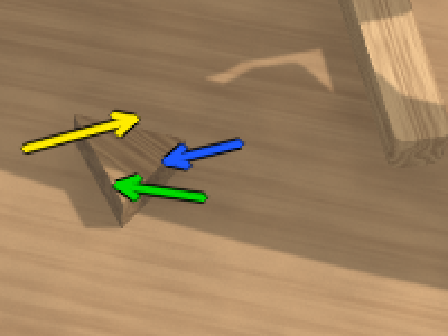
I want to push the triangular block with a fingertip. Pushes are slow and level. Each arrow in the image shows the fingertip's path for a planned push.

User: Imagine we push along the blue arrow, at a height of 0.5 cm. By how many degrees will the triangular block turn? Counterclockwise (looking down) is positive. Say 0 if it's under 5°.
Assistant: 0
